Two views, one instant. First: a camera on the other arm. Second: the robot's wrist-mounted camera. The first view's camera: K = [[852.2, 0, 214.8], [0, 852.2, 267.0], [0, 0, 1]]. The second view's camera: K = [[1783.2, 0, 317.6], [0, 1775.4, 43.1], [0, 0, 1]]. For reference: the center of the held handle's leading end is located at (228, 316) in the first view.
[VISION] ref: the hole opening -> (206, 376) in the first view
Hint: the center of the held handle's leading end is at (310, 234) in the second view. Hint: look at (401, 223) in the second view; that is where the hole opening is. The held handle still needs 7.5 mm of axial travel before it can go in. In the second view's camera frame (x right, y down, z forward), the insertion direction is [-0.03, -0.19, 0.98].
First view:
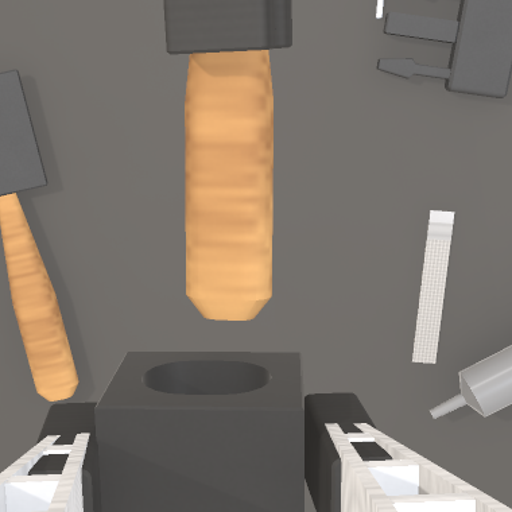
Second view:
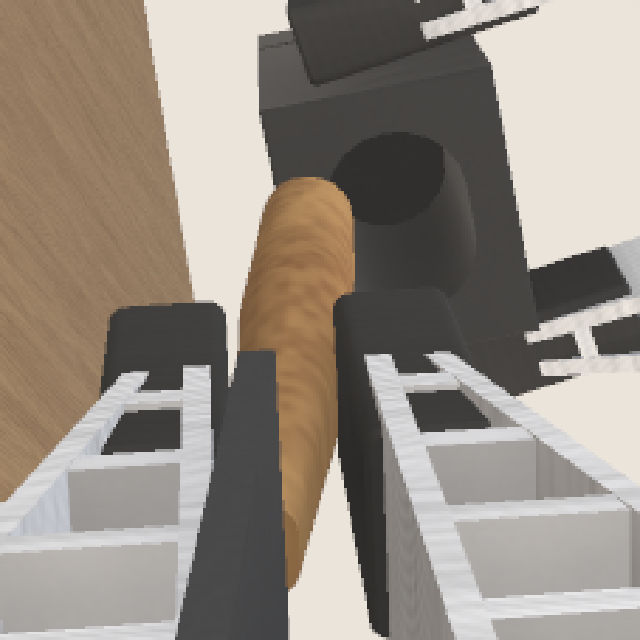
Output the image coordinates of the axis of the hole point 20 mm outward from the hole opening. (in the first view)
(203, 261)
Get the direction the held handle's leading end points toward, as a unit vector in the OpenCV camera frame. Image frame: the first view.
[0.00, 0.99, 0.16]
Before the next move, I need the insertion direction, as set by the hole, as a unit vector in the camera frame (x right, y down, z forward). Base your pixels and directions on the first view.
[0.02, 0.97, 0.22]
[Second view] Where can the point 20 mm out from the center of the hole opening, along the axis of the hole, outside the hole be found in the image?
(417, 279)
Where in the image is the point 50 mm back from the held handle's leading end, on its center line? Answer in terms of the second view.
(286, 411)
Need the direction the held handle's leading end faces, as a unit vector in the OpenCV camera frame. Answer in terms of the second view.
[0.04, -0.19, 0.98]
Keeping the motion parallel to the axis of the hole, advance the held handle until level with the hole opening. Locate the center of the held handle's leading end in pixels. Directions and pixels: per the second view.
(308, 214)
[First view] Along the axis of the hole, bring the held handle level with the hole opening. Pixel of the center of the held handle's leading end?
(229, 356)
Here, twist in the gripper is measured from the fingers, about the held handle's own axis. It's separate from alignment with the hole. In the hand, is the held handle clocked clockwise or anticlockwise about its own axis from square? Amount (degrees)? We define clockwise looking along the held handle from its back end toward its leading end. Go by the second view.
0°
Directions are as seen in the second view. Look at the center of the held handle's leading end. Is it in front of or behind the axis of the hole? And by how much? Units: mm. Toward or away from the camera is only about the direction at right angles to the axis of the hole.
In front, 3.1 mm
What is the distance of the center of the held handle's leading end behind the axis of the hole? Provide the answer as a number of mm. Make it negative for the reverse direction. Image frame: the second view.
-3.1
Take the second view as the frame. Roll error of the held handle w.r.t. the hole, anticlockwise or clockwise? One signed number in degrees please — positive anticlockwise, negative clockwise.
-9
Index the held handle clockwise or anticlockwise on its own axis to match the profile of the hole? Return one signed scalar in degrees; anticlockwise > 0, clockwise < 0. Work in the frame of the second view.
9
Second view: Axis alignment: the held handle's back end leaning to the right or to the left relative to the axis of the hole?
Left
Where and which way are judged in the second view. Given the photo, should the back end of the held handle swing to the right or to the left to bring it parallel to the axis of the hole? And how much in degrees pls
Right, 4°
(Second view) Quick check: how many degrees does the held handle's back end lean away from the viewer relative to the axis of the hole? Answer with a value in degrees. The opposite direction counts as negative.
-1
